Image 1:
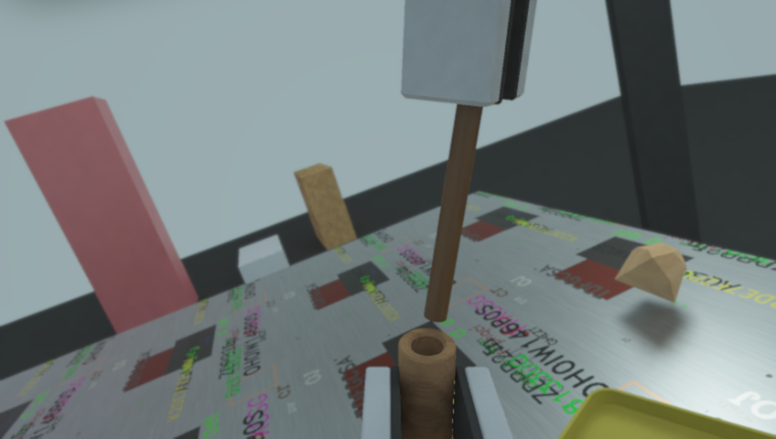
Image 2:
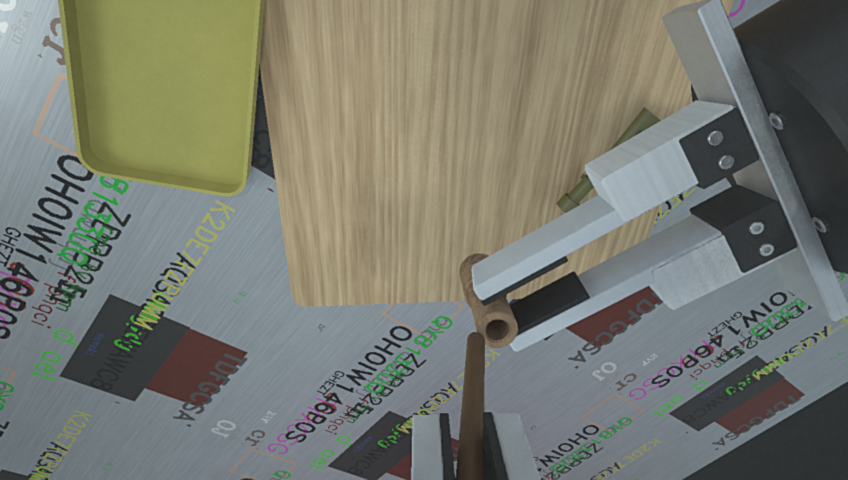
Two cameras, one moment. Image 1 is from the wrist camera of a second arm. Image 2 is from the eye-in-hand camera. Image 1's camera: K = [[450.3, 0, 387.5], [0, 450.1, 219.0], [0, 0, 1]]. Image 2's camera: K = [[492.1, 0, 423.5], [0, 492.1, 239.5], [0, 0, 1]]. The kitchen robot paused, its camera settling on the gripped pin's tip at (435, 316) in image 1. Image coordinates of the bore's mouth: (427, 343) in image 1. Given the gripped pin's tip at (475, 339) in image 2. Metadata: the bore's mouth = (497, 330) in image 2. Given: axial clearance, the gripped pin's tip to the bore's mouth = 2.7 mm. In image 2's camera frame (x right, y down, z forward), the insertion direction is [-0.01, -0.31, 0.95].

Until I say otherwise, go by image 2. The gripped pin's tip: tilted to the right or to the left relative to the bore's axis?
right

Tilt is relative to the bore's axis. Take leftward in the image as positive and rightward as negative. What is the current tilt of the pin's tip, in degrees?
-6°

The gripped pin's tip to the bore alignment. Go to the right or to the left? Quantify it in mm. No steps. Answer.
7.4 mm right

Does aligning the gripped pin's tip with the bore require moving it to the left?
no

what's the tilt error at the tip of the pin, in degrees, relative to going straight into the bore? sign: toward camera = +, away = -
-6°

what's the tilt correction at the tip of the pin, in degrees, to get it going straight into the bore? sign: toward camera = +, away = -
+6°
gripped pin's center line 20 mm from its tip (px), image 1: (448, 238)
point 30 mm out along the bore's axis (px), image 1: (429, 220)
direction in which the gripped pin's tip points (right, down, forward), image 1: [-0.12, 0.95, 0.27]
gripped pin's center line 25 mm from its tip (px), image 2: (474, 380)
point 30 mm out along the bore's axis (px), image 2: (515, 386)
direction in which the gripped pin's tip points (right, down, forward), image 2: [0.12, -0.24, 0.96]
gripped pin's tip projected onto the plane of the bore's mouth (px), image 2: (474, 335)
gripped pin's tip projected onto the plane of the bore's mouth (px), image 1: (434, 325)
